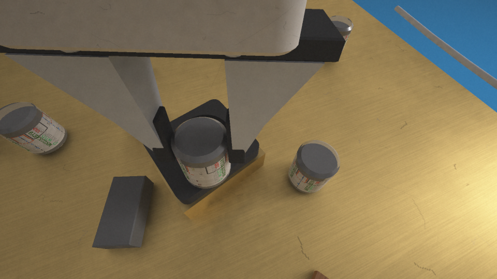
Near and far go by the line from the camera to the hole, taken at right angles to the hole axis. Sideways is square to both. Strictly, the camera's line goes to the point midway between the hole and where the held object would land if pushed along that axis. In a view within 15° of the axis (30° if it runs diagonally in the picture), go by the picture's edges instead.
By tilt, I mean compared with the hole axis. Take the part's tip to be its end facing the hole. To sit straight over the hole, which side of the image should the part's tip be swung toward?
Right
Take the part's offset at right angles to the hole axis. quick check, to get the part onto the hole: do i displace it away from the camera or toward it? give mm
away from the camera, 21.9 mm
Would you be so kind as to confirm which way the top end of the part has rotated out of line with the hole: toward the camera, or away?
Away
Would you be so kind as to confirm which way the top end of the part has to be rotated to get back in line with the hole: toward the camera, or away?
Toward
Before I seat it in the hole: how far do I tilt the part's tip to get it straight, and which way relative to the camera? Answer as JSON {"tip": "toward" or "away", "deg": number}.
{"tip": "away", "deg": 3.1}
